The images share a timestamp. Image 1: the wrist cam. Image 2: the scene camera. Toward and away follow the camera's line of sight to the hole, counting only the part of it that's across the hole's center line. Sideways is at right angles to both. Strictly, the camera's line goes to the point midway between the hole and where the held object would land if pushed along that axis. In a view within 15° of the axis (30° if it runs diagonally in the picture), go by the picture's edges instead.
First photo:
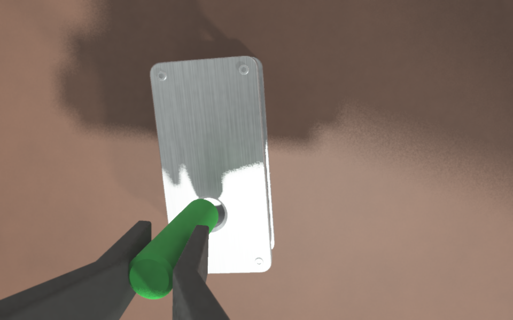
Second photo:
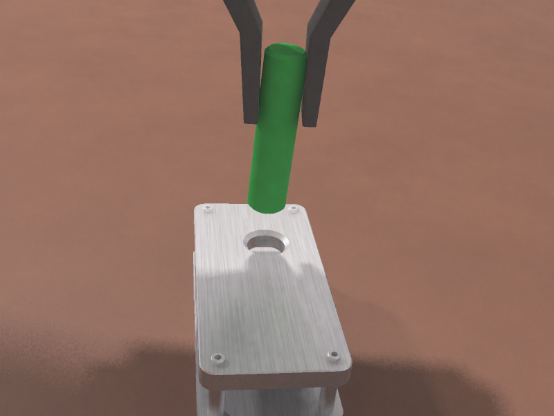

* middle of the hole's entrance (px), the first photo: [208, 214]
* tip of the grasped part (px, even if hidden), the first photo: [202, 214]
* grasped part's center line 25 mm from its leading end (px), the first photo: [183, 236]
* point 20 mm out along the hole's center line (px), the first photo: [198, 231]
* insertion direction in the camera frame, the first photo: [0.09, -0.21, 0.97]
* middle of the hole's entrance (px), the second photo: [266, 242]
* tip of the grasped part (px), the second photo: [266, 205]
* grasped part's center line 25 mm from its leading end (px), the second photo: [274, 141]
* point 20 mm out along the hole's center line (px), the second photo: [270, 195]
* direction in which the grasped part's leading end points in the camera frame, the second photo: [-0.12, 0.84, 0.53]
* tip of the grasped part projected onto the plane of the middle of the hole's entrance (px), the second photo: [262, 253]
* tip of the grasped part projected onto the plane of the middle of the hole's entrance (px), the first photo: [212, 198]
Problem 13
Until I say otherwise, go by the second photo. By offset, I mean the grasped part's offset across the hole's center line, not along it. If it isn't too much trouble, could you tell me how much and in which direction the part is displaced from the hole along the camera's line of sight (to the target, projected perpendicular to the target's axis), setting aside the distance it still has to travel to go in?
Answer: 7.5 mm toward the camera
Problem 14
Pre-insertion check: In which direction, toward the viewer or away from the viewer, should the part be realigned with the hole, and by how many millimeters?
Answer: Away from the viewer, 7.5 mm
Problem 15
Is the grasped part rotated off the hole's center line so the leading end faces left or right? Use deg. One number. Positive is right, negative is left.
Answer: -2.5
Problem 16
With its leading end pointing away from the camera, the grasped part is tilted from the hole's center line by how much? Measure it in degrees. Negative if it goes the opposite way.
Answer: 1.7
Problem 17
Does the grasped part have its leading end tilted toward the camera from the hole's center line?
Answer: no
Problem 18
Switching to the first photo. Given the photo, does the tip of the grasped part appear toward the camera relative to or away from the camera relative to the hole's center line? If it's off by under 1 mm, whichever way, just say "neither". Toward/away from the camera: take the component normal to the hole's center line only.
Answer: toward
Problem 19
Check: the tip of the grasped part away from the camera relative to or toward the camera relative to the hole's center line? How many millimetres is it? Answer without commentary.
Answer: 7.3 mm toward
